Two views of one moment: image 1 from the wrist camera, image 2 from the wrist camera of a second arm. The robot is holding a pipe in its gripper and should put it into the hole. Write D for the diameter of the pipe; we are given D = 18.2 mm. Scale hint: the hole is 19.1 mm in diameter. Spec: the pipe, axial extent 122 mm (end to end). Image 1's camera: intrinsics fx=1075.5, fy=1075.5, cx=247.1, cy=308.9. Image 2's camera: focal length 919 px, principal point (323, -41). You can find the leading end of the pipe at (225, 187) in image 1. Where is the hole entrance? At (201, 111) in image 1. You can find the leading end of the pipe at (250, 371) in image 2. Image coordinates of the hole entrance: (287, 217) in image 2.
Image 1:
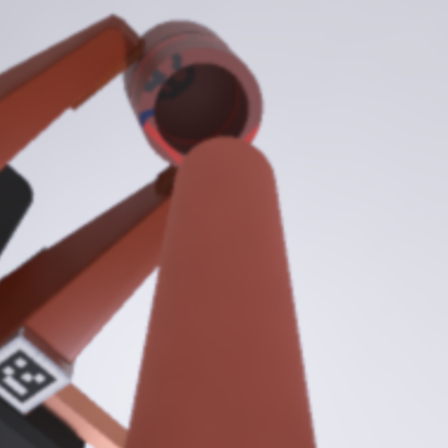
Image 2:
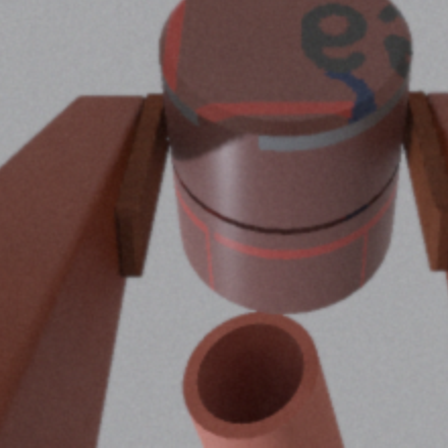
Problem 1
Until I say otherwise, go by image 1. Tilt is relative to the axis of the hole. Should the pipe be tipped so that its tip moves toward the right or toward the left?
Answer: Its tip should move toward the left.

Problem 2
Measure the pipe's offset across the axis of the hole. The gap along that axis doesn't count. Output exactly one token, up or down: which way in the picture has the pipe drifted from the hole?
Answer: down

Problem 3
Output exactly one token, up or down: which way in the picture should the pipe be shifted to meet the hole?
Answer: up

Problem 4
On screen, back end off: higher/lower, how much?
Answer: Higher, 4°

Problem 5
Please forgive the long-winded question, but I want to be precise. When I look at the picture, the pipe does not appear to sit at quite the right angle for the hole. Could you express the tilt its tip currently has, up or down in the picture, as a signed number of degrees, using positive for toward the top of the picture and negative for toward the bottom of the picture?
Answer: -4°
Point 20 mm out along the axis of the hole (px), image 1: (221, 139)
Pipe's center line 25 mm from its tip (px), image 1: (224, 228)
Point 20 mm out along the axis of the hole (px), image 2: (287, 310)
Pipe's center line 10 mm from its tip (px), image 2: (265, 414)
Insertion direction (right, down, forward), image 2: [0.02, -0.79, -0.62]
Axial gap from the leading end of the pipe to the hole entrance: 2.63 cm
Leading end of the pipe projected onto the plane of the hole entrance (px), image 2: (244, 253)
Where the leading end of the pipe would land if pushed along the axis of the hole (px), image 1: (200, 144)

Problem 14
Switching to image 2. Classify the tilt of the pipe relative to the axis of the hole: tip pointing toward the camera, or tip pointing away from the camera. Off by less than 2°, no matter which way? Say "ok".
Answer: Away

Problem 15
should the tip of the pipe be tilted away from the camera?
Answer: no
